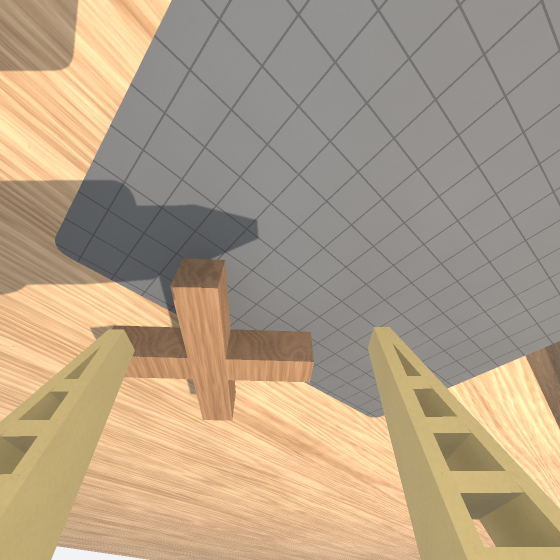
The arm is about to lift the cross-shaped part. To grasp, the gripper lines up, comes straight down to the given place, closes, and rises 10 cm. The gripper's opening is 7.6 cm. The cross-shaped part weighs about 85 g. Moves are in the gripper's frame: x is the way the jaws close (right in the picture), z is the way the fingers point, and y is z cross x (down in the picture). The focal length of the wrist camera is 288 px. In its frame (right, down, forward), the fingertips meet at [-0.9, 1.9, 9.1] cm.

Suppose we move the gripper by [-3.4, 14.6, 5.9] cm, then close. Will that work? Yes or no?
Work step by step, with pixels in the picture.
Open fingertips: [179, 400] and [275, 399]
Their height above the table: 1.4 cm
Way in: clear.
The fingers overlap it by 1.0 cm from their tips.
Width at the pads: 2.2 cm
Once gripped, the pads press on it head-on.
Weight: about 85 g
Center of mass: [212, 353], 5.7 cm horizontally from the middle of where it's gripped
The pads can hold that.
Answer: Yes

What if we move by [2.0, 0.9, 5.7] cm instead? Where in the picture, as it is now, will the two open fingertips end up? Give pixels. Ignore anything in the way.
[224, 259] and [379, 257]

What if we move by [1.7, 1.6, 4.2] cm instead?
[213, 289] and [377, 288]

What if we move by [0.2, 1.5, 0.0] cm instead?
[151, 368] and [369, 366]

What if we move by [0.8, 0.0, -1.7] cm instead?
[133, 390] and [415, 388]

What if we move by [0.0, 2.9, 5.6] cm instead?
[190, 292] and [334, 290]

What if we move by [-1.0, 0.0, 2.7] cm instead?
[130, 286] and [327, 284]

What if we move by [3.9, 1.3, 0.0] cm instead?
[256, 364] and [477, 362]
